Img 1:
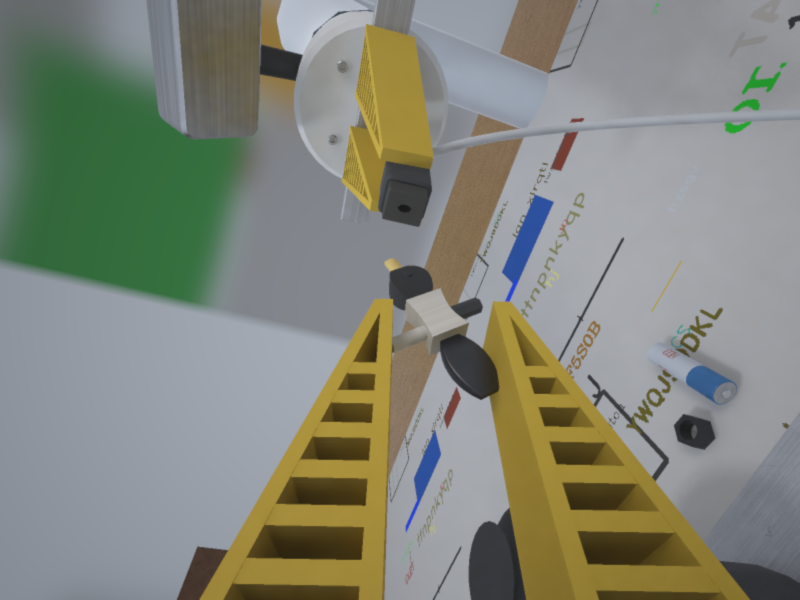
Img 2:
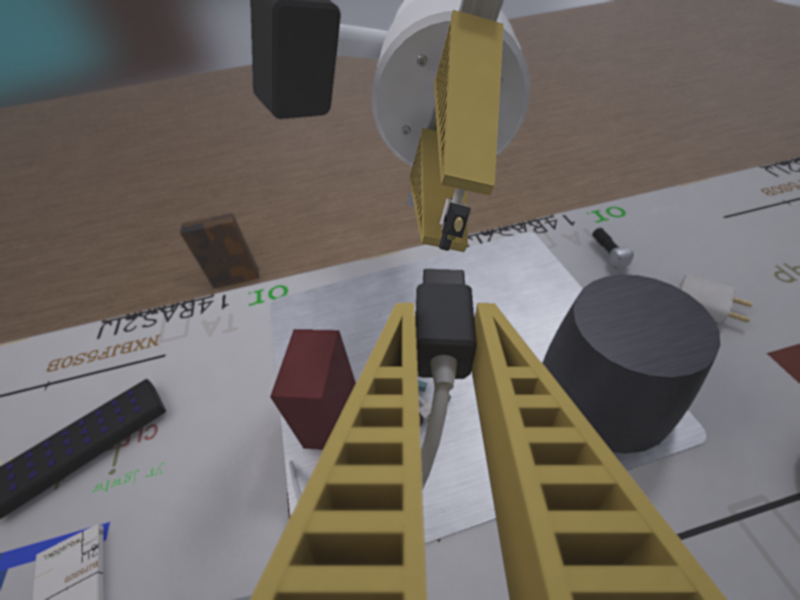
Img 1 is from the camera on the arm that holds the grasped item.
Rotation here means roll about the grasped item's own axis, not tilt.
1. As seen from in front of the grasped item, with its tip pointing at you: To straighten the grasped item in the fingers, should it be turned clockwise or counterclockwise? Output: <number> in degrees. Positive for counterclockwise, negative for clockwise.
-2
